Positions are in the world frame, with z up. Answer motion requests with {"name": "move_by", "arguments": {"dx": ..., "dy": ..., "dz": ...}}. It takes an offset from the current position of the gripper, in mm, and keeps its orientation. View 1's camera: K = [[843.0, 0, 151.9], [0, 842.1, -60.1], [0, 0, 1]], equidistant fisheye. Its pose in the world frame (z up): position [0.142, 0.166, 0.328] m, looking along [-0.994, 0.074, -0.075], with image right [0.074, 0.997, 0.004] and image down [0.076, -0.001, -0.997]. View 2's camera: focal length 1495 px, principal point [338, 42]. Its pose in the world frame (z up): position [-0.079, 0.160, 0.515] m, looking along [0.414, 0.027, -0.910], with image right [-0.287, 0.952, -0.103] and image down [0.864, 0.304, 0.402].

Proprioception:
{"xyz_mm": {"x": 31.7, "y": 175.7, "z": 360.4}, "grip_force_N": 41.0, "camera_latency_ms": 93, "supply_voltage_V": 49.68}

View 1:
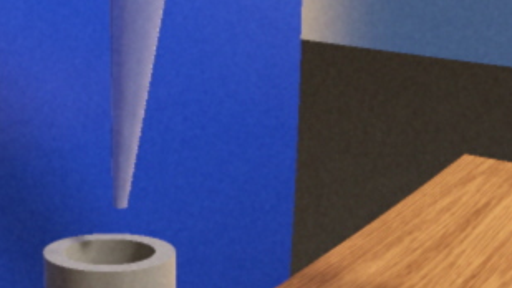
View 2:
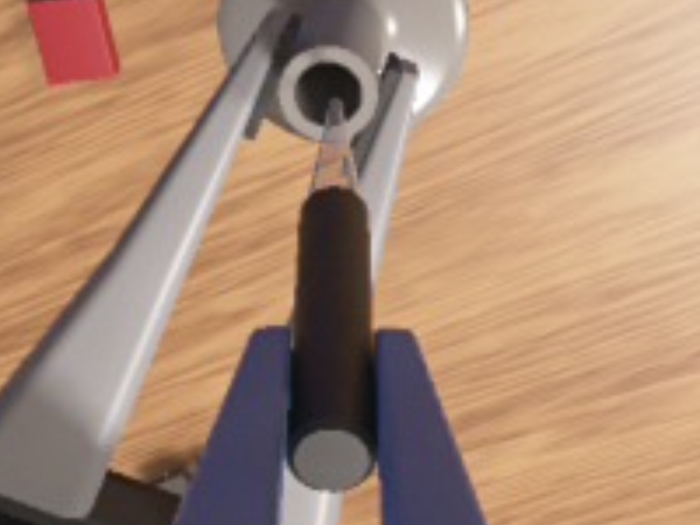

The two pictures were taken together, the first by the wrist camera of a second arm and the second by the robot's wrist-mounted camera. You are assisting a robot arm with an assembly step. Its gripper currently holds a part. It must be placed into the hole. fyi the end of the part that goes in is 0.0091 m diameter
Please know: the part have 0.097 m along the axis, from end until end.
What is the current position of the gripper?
{"x": 31.7, "y": 175.7, "z": 360.4}
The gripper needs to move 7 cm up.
{"name": "move_by", "arguments": {"dx": 0.0, "dy": 0.0, "dz": 70.0}}
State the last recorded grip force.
41.0 N
